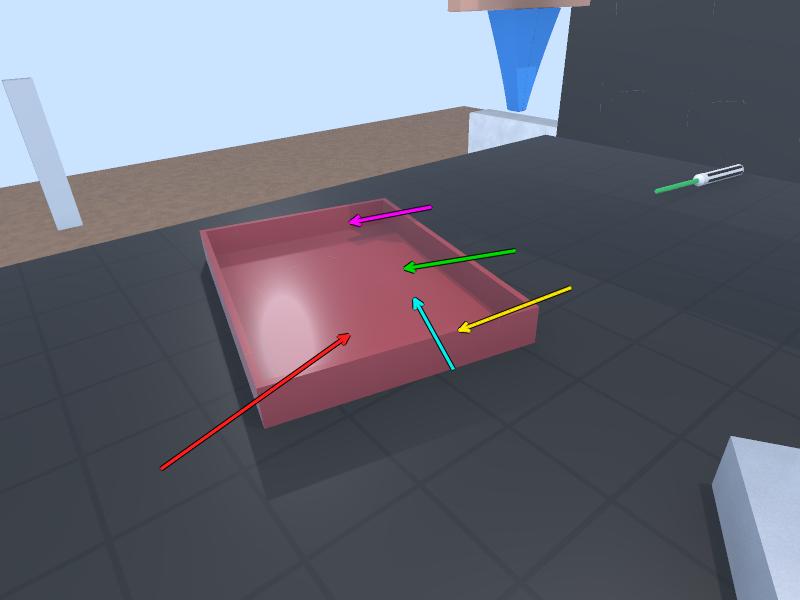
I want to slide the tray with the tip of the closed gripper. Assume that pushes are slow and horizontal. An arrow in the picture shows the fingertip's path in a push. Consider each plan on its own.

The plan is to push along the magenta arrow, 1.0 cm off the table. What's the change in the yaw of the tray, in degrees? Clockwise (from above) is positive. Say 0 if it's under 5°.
-13

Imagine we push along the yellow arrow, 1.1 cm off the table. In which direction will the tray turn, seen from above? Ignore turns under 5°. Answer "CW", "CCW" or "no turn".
CW
